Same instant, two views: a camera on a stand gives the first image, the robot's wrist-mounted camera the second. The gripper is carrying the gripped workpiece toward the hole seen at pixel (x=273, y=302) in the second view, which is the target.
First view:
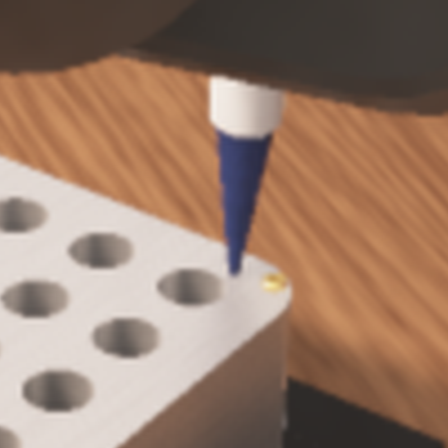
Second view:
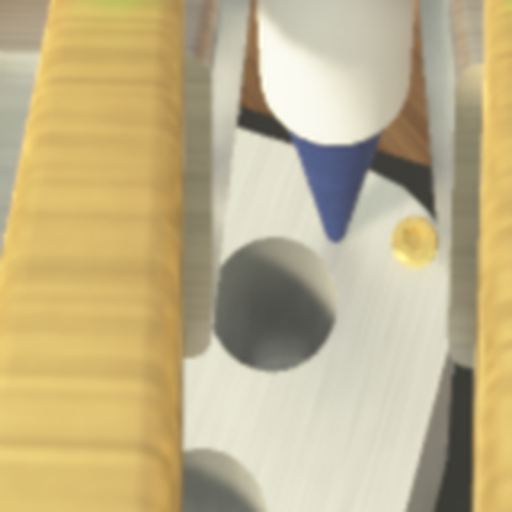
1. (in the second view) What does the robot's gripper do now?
Move the gripped workpiece 7 mm left and 6 mm to the near side. Then slide it straight in.
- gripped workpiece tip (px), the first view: [234, 273]
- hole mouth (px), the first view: [191, 287]
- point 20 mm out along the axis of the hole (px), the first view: [195, 189]
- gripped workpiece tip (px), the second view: [335, 231]
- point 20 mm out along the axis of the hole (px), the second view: [262, 211]
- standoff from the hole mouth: 0 mm
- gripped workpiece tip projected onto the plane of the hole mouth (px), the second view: [335, 232]
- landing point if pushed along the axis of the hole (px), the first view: [233, 274]
